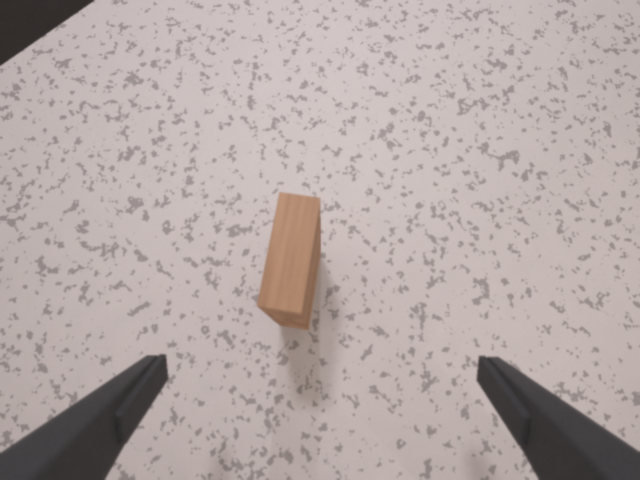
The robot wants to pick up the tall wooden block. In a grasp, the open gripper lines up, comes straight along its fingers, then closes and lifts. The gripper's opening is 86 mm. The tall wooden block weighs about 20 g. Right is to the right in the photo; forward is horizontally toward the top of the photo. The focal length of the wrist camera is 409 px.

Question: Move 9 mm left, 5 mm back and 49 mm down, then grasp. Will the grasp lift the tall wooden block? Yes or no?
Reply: No

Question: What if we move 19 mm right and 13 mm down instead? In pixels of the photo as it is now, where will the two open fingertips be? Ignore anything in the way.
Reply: (243, 365) and (522, 366)

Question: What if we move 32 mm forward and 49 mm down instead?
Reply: (218, 283) and (425, 284)

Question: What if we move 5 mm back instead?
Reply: (166, 385) and (478, 386)

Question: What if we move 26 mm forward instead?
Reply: (177, 276) and (466, 277)

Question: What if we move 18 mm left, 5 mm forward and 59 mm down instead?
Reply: (176, 352) and (380, 353)

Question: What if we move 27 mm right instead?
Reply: (266, 366) and (575, 367)
